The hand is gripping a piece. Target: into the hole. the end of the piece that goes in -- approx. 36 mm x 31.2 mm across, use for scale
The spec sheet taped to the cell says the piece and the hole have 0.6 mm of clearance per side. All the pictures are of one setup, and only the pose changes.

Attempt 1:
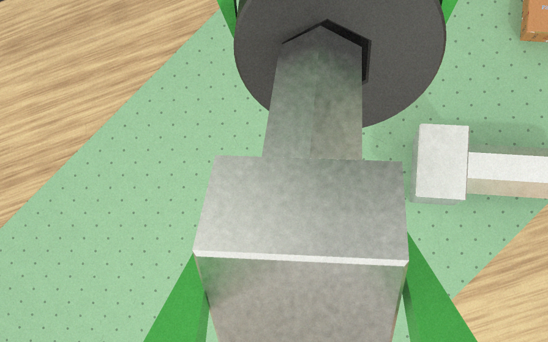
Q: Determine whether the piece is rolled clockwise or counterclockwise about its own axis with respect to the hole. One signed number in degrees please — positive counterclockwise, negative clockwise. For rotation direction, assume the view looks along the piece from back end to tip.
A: 0.0

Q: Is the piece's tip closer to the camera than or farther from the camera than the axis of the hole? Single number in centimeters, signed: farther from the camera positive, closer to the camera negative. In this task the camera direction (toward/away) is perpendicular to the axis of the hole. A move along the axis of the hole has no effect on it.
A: -0.06

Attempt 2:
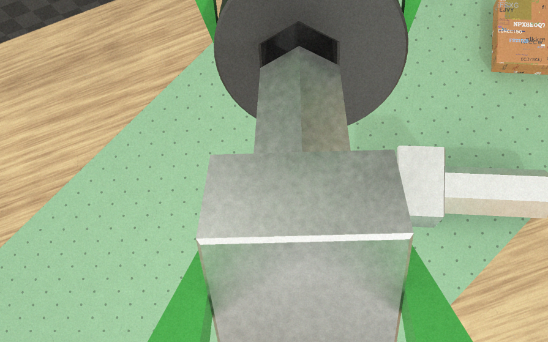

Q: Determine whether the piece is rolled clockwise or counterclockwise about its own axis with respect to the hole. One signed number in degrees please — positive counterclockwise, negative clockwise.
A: 0.0

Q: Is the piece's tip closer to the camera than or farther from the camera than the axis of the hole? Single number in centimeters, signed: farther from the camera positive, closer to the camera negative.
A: 0.00

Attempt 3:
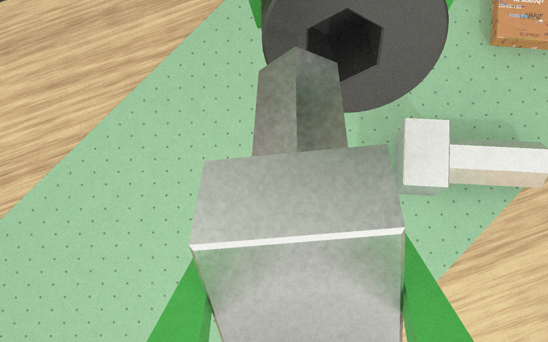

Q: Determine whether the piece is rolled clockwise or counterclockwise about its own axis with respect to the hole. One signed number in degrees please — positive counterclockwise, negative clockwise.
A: +7.3

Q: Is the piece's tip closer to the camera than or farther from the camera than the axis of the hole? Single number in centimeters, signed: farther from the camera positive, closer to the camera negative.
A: -0.53

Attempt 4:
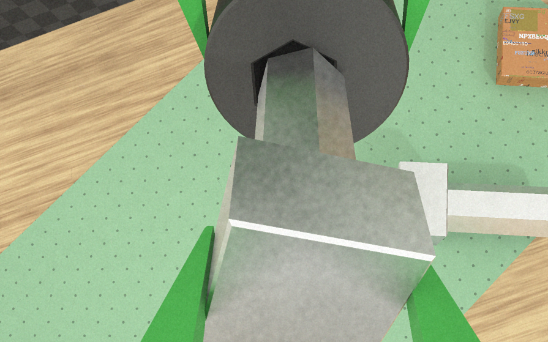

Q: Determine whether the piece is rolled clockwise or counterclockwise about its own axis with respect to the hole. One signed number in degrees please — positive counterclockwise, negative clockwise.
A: -16.5

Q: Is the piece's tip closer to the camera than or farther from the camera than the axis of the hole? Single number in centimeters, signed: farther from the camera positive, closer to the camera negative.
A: +0.01

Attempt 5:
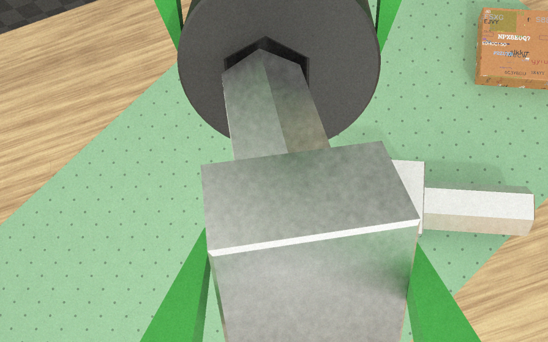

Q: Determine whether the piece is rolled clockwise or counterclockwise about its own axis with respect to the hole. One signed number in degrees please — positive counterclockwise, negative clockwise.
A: +1.4

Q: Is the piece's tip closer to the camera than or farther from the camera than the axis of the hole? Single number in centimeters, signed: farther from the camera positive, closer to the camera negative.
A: +0.09

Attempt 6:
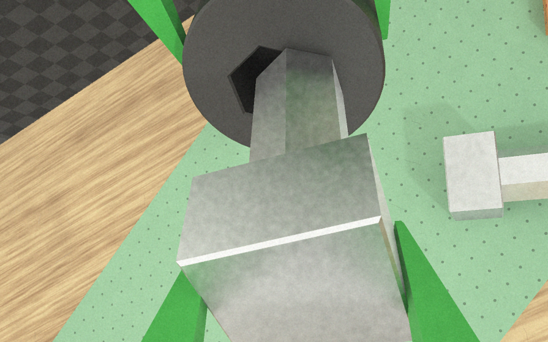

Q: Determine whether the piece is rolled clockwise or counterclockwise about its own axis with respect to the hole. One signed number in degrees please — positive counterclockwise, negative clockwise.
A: +1.3

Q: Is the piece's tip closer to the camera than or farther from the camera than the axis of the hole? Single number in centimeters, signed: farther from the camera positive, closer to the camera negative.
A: -0.35

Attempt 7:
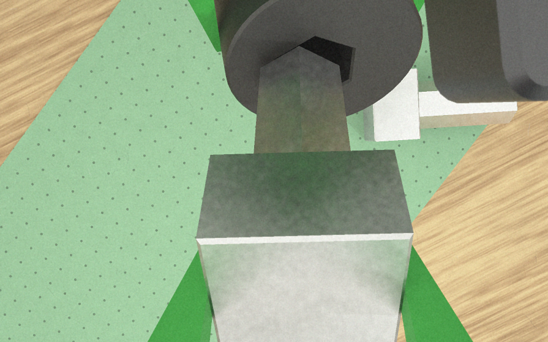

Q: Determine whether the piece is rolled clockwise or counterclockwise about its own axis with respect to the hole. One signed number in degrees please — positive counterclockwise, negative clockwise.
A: 0.0

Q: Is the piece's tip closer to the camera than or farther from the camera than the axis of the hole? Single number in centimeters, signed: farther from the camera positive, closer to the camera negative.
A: -0.25
